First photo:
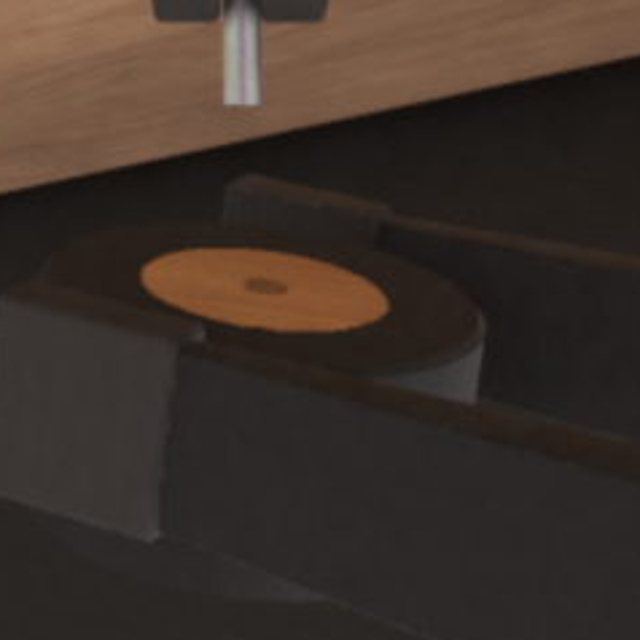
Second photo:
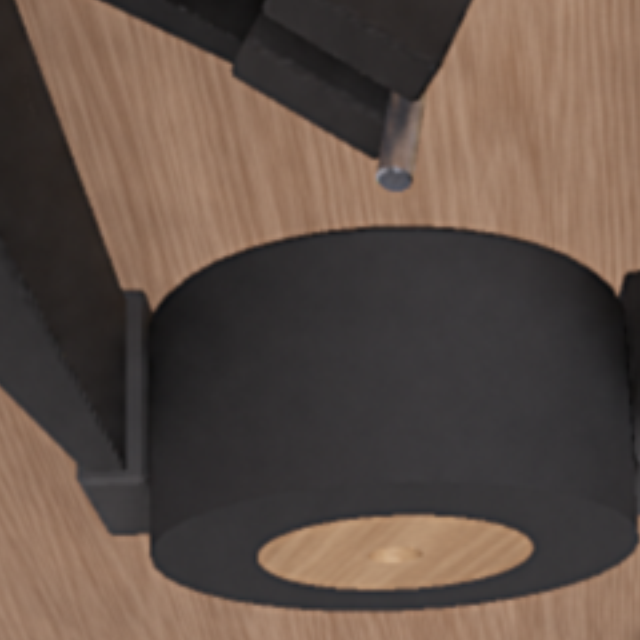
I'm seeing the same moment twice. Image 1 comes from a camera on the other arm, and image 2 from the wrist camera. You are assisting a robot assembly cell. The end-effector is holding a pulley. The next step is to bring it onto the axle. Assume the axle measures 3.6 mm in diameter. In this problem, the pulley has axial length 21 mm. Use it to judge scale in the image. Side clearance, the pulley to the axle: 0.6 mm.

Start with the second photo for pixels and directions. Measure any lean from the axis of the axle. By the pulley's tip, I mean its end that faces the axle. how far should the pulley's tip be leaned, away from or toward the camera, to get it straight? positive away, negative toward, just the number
+11.7°
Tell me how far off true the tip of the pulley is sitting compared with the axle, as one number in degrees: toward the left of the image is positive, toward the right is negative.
10.5°
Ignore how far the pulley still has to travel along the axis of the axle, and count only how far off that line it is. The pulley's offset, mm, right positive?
1.4 mm
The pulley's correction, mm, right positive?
-1.4 mm
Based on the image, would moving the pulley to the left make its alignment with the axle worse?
No
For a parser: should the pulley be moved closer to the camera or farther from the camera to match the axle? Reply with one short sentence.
It should be moved farther from the camera.
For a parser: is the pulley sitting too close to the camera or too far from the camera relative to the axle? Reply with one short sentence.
It is too close to the camera.
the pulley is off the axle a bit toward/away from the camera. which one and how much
toward, 1.3 mm
